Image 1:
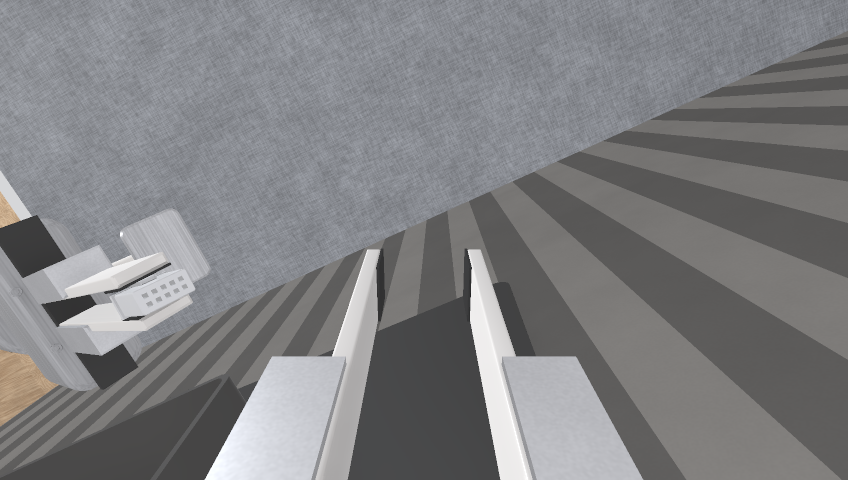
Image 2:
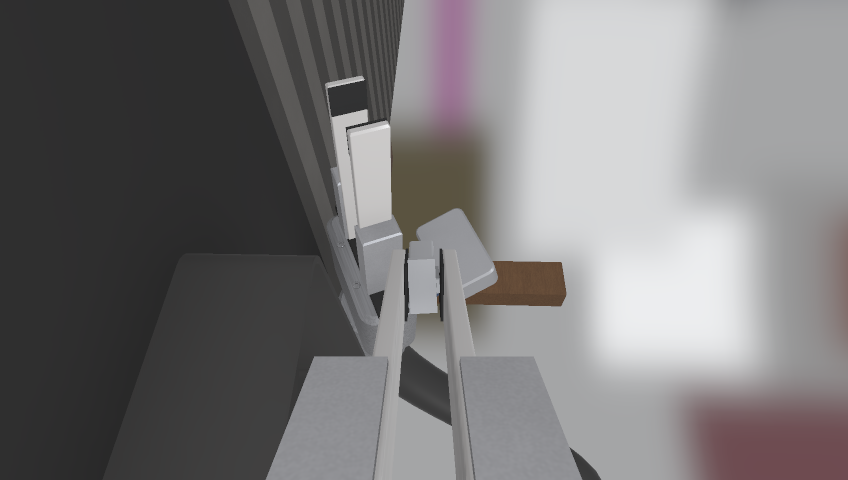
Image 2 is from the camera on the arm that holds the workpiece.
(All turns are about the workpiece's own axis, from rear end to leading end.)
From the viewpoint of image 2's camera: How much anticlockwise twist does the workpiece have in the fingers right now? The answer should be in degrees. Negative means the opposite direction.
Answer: +3
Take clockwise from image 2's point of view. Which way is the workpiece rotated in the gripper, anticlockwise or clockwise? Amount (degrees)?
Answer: Anticlockwise, 3°
